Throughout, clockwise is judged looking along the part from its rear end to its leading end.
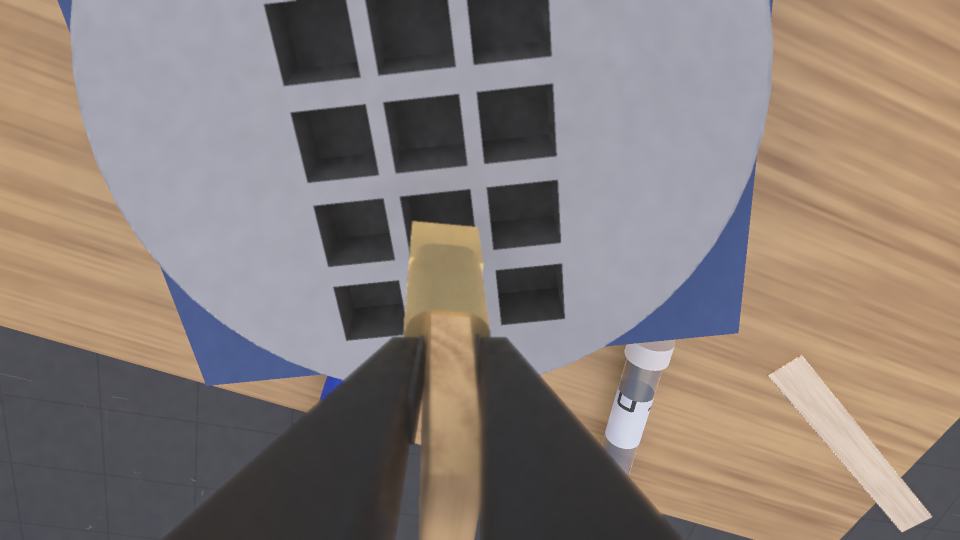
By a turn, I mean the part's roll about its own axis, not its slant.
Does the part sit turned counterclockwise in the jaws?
No

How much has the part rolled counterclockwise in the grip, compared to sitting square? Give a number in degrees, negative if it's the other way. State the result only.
-7

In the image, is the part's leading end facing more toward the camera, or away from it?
Away
